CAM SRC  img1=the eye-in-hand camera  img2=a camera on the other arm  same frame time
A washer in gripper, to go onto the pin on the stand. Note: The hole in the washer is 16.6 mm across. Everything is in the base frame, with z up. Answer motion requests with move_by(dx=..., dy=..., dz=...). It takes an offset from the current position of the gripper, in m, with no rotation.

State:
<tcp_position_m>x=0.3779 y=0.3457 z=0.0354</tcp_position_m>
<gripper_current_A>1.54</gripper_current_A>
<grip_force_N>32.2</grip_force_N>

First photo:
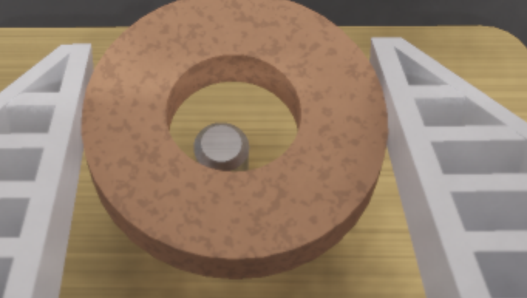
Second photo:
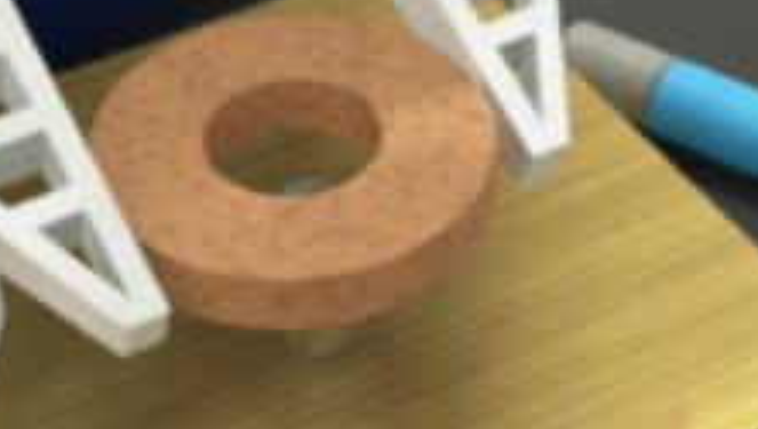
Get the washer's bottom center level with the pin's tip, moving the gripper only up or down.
move_by(dx=0.0000, dy=0.0000, dz=-0.0019)
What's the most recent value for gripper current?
1.54 A
